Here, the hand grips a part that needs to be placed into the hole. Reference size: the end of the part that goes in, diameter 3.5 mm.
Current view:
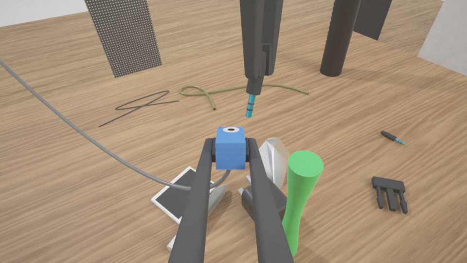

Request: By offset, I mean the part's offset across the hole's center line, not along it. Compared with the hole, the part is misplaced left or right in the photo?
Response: Right
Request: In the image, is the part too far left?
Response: No
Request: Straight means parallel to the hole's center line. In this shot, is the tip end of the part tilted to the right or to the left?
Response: It's tilted to the left.
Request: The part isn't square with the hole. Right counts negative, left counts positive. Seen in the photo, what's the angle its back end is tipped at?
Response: -9°
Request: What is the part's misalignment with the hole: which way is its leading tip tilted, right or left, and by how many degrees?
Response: Left, 9 degrees
